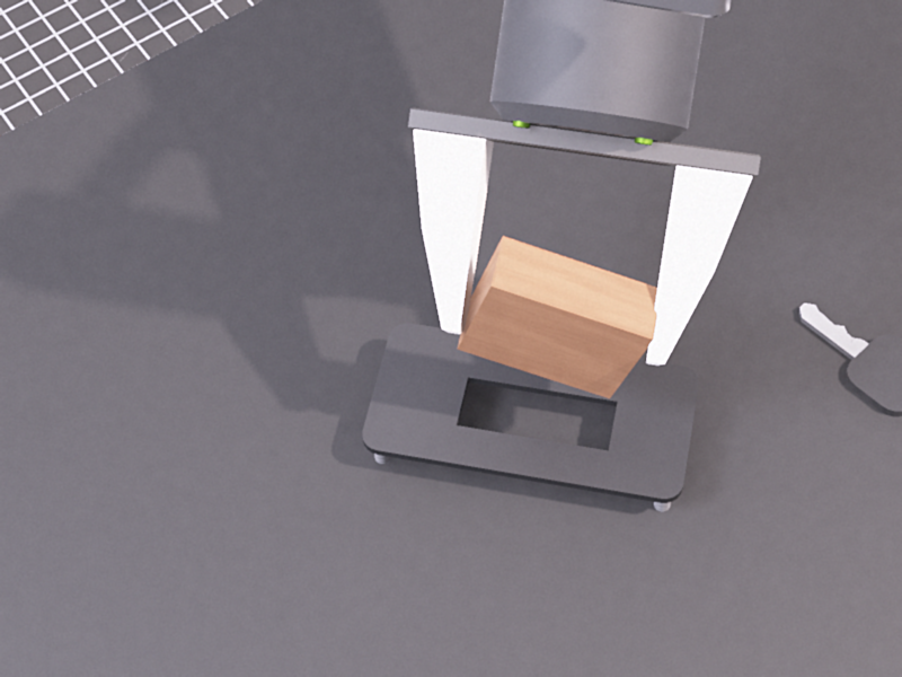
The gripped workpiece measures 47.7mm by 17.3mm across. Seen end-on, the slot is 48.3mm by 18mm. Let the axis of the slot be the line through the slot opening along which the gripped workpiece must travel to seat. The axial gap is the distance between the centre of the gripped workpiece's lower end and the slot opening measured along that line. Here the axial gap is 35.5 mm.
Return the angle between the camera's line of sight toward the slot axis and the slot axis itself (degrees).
30°
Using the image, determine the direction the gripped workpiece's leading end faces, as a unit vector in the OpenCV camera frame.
[-0.25, 0.48, 0.84]
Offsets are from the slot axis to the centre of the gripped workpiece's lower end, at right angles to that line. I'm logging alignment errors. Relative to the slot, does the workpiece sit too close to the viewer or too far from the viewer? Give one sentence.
It sits too far from the viewer.
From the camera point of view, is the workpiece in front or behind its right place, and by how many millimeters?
Behind, 1.1 mm
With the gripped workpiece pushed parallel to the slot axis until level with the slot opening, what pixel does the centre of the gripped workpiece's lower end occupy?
(538,410)
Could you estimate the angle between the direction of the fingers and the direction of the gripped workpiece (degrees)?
54°
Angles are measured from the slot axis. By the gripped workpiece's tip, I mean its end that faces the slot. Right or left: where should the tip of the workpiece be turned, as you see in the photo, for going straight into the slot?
right
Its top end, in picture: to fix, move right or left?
left
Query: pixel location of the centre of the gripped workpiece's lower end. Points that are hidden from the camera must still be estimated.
(538,350)
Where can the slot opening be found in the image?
(537,413)
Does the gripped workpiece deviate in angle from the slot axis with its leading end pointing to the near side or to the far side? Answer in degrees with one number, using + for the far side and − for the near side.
2
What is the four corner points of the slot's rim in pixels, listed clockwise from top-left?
(467,377), (617,401), (608,450), (456,425)
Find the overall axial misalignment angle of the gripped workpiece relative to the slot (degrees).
17°
